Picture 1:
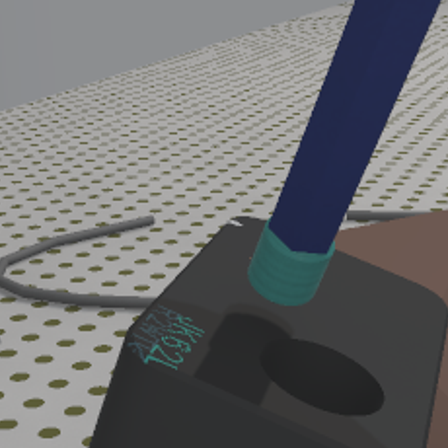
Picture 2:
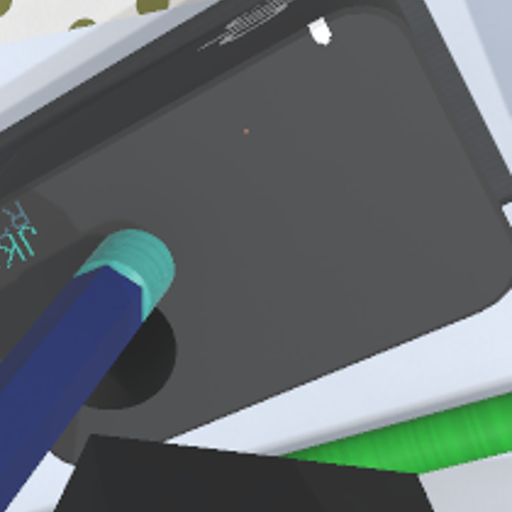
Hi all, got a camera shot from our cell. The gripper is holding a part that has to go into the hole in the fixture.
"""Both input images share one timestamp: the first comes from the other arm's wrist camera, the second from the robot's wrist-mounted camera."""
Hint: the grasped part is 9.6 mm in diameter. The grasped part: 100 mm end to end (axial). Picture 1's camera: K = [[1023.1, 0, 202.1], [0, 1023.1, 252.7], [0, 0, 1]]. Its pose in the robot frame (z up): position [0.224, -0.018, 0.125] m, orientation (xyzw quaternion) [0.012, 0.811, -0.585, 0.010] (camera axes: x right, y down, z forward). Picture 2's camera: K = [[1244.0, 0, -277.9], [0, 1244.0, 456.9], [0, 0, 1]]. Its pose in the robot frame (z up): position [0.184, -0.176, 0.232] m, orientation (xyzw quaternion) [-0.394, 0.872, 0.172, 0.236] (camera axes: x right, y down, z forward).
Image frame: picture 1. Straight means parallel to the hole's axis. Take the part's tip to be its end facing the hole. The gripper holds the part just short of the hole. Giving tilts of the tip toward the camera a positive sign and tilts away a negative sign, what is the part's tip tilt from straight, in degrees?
-17°
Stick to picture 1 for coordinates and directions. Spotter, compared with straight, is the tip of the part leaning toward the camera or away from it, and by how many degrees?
Away from the camera, 17°
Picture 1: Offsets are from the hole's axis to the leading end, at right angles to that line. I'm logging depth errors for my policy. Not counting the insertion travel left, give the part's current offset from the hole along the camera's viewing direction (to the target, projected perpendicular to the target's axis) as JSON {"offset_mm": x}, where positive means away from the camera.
{"offset_mm": 10.3}
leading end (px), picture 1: [279, 285]
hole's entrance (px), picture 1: [321, 375]
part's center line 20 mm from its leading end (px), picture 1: [327, 171]
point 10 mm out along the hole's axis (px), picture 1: [350, 309]
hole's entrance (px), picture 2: [108, 350]
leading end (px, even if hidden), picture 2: [137, 261]
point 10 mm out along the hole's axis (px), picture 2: [97, 379]
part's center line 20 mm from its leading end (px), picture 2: [73, 343]
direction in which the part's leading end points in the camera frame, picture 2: [0.56, -0.55, 0.62]
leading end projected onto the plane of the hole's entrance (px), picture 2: [141, 250]
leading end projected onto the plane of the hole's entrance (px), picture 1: [267, 316]
